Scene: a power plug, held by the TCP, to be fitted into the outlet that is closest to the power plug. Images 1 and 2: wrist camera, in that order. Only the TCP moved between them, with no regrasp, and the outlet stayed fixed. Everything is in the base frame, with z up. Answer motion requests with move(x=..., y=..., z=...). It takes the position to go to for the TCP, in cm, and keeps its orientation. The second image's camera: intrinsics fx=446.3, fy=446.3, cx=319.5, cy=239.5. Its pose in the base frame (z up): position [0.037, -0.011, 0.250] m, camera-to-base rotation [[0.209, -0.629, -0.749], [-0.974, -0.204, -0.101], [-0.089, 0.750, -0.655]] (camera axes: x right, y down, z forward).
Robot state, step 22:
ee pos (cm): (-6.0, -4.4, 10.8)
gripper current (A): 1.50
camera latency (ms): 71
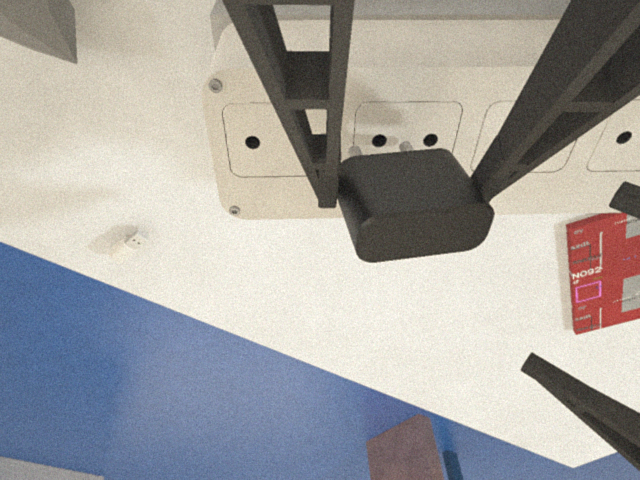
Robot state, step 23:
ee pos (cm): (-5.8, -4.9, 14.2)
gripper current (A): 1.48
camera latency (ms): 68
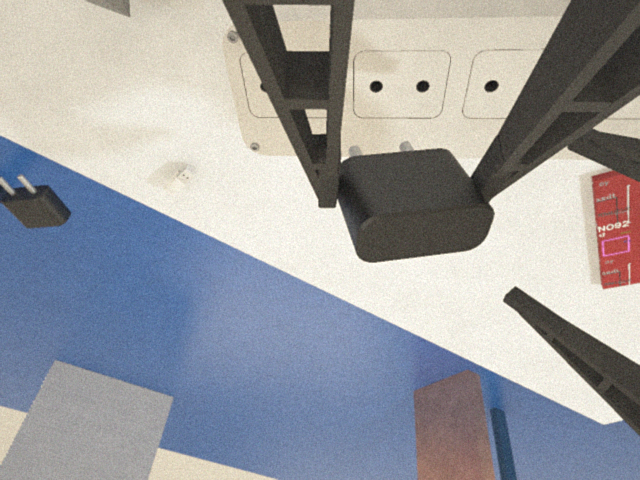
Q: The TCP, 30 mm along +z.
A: move(x=-5.8, y=-4.9, z=17.2)
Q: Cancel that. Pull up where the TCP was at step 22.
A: (-6.0, -4.4, 10.8)
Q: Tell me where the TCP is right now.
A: (-5.8, -4.9, 14.2)
